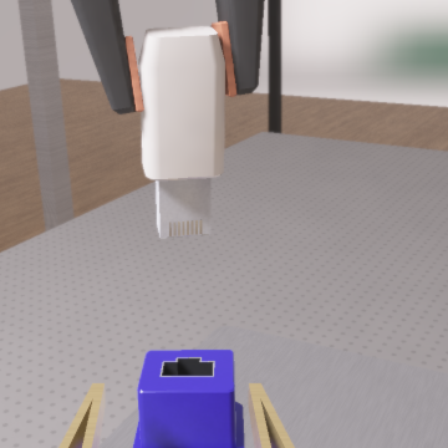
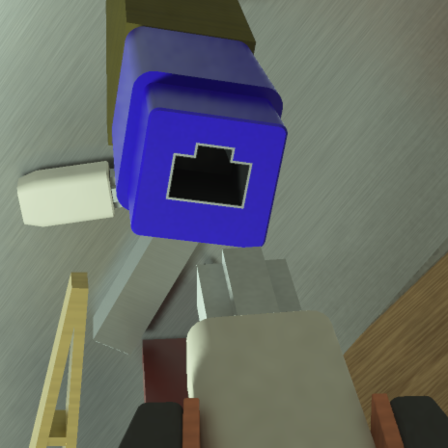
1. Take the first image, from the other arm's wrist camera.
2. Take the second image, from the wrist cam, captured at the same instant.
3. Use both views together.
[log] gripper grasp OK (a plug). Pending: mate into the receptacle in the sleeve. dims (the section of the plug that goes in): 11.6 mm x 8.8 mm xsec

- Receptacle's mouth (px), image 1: [187, 368]
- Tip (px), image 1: [183, 230]
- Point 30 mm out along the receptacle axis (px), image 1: [182, 252]
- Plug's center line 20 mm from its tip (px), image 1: [182, 148]
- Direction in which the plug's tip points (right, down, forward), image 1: [0.02, 0.91, 0.41]
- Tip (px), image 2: [240, 281]
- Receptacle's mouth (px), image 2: [209, 181]
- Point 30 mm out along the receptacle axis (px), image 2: [232, 256]
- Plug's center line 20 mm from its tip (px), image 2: [265, 382]
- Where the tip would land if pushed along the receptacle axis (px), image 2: [210, 187]
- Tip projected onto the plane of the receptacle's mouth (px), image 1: [189, 370]

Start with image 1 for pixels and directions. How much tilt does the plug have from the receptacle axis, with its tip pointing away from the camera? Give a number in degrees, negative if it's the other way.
9.4

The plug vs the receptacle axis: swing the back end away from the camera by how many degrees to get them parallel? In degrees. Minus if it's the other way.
9.4

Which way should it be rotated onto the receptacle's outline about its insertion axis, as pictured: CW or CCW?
CW

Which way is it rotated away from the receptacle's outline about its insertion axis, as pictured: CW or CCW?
CCW

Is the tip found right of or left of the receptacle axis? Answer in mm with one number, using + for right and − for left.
0.4

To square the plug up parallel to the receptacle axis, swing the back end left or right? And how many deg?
1.5 degrees left

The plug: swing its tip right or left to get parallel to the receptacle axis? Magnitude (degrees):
1.5 degrees right

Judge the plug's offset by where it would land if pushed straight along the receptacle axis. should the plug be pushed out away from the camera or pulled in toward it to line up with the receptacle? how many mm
pushed out away from the camera, 1.1 mm
